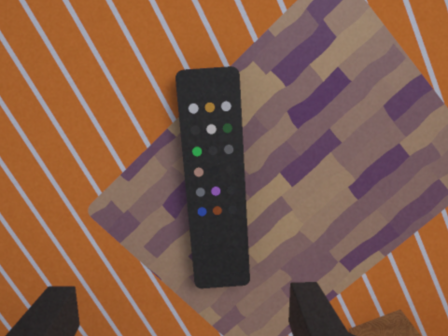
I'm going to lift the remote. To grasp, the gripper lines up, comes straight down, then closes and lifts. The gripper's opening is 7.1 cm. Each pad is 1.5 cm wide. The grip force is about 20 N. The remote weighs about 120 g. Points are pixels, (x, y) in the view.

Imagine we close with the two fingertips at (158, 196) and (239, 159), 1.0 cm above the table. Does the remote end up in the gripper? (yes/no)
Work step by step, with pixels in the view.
Way in: a finger hits the remote at (235, 153).
Answer: no
